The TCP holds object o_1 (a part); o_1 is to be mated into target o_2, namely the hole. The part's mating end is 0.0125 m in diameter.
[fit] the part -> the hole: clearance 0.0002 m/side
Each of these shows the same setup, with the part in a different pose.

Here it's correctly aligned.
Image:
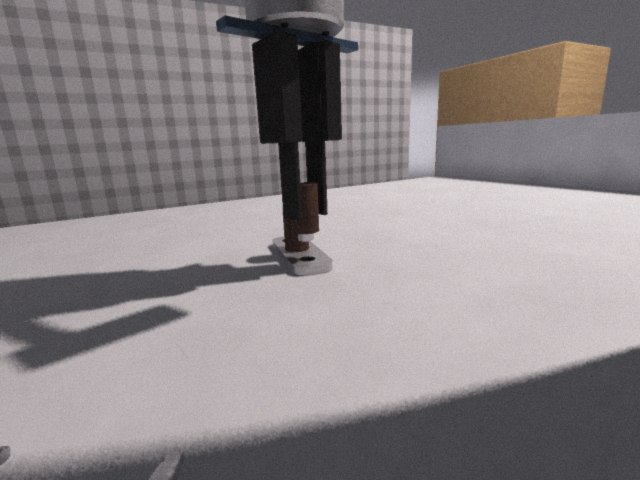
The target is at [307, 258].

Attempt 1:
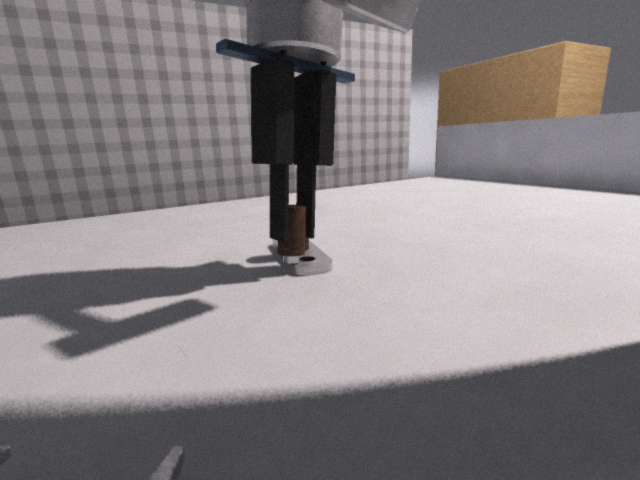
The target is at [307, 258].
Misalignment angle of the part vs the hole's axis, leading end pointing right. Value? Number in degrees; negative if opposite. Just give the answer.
-4
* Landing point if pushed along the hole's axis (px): [291, 262]
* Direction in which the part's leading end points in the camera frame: [-0.03, 0.98, 0.21]

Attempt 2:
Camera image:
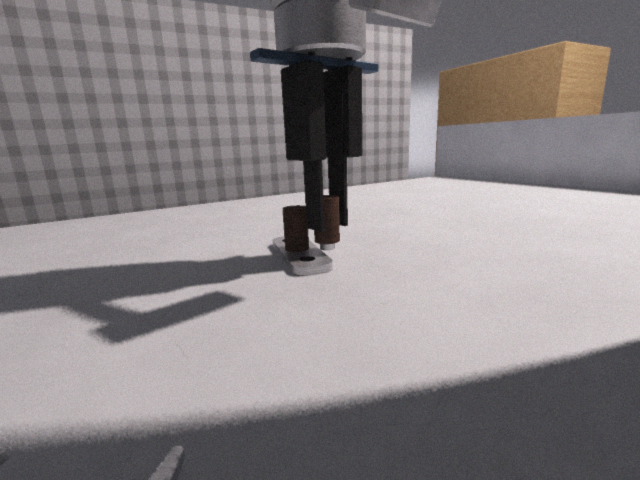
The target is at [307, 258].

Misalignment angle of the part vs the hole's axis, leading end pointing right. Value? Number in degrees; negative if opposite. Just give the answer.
0
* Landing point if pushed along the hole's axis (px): [327, 251]
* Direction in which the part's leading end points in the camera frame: [0.05, 0.96, 0.27]

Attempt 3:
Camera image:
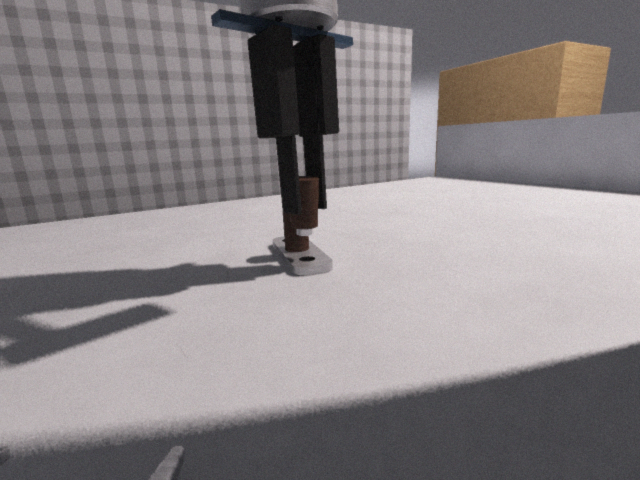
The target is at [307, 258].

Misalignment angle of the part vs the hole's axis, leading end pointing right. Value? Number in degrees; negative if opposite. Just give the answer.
-3
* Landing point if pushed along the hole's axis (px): [305, 258]
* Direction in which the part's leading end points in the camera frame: [0.00, 0.94, 0.33]

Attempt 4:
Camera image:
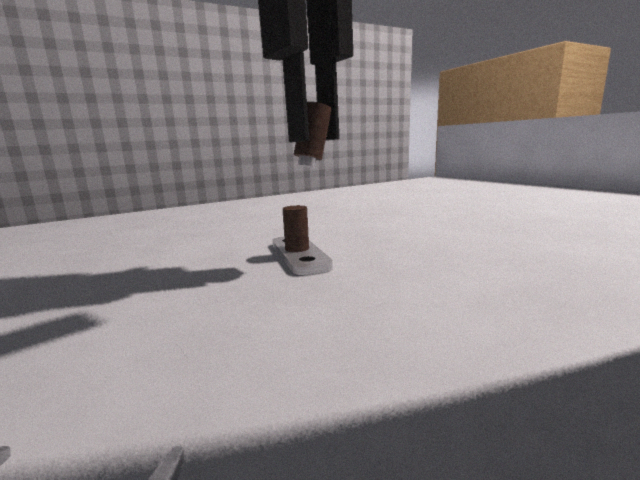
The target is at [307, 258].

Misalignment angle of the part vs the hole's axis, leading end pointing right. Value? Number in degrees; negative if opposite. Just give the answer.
-13
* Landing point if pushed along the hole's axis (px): [310, 260]
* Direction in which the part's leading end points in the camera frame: [-0.18, 0.98, 0.10]

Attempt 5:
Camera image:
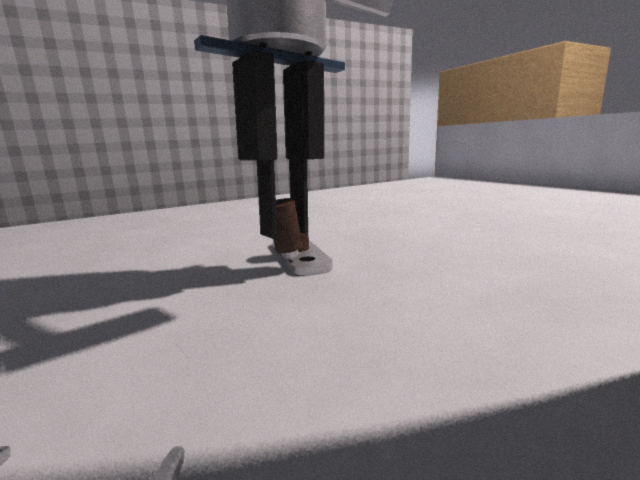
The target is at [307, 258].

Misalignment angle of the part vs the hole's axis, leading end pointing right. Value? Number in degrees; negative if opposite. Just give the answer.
6
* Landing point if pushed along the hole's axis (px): [290, 260]
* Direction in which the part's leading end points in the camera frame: [0.15, 0.91, 0.39]

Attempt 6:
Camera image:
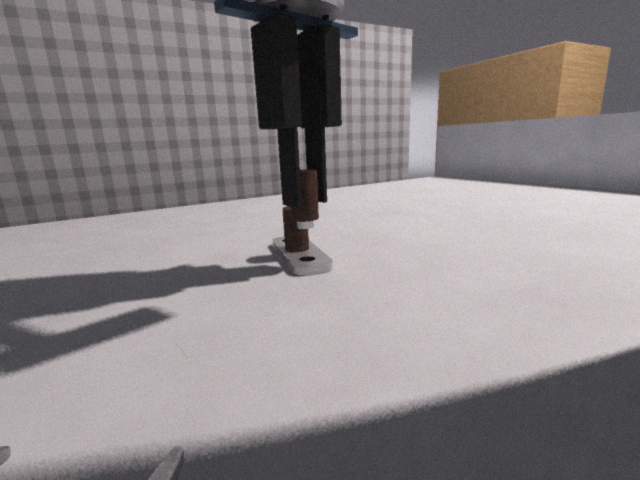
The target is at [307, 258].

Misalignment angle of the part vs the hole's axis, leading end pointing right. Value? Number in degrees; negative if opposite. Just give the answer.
0
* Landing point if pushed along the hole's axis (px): [307, 258]
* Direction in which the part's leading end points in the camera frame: [0.05, 0.96, 0.27]

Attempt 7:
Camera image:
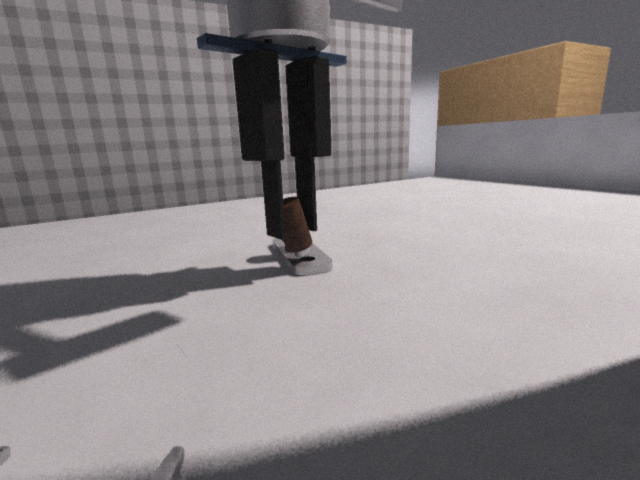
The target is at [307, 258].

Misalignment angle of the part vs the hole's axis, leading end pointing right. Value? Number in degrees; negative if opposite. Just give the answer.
14
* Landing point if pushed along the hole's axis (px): [302, 260]
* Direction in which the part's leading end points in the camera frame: [0.28, 0.86, 0.44]
